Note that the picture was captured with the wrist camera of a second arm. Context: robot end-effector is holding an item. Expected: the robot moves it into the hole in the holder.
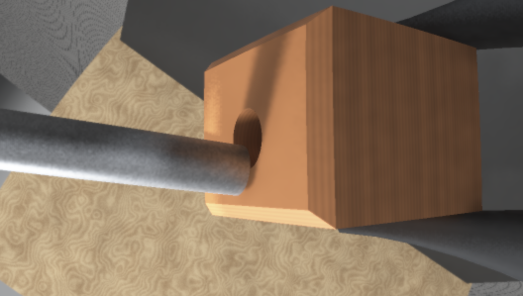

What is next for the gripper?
Swing the item's back end 7° toward the bottom of the picture and 3° to the near side, pivoting on its tip. Shift the item 4.2 mm toward the top of the picture and 1.0 mm to the near side. Then guide it straight in.
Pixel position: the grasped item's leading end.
(238,170)
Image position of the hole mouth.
(246,138)
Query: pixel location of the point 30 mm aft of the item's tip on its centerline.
(10,140)
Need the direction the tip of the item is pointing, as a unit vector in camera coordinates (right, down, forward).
[0.74, 0.10, 0.66]
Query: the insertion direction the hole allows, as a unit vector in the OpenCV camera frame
[0.72, -0.03, 0.69]
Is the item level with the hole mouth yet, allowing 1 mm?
yes
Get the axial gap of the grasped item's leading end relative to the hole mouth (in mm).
0.6 mm
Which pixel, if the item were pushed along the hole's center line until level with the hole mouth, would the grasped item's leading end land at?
(242,170)
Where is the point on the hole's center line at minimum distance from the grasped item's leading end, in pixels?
(242,138)
